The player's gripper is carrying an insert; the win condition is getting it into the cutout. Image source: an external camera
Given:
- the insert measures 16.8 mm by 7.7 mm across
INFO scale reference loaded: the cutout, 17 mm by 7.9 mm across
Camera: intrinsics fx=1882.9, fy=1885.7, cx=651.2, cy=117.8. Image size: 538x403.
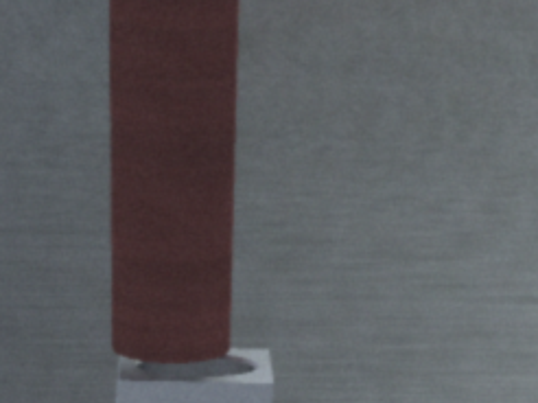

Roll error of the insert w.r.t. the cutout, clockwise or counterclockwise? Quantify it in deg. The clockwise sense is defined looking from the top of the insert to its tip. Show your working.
Across its tip, its midline runs from (113, 347) to (228, 349)
Matched to the cutout, that would run from (113, 349) to (228, 346)
So it's rolled about 5° clockwise
Answer: clockwise, 5°
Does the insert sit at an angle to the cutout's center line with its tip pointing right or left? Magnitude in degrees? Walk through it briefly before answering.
Tip at (171, 348)
50 mm back along its center line: (174, 38)
If it were straight, that would be at (195, 14)
The difference has a component of 18.9 px left
At about 7.55 px/mm, that's 18.9 / 7.55 = 2.5 mm
Its top leans asin(2.5 / 50) = 3° that way, so its tip points right
Answer: right, 3°
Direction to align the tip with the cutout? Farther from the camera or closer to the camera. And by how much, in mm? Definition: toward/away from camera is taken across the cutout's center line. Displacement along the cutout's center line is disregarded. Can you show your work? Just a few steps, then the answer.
Tip at (171, 348), cutout at (196, 364)
Gap along the axis ≈ 2.5 mm
Pushed straight in, it lands at (170, 364)
Its miss has a component of 0.7 px closer to the camera
Scale that way ≈ 2.71 px/mm
Offset = 0.7 / 2.71 = 0.3 mm
Answer: farther, 0.3 mm
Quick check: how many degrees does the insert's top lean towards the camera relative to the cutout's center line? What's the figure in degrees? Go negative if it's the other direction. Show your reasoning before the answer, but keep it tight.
If it were straight, the insert would be seen about 67° from end-on
It's seen about 55° from end-on
Its top leans 67 - 55 = 12° closer to the camera, so its tip points farther from the camera
Answer: 12
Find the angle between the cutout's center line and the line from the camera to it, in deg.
67°
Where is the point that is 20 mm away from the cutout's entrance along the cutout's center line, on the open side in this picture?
(206, 235)
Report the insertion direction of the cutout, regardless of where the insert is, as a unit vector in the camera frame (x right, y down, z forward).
[-0.13, 0.96, 0.25]
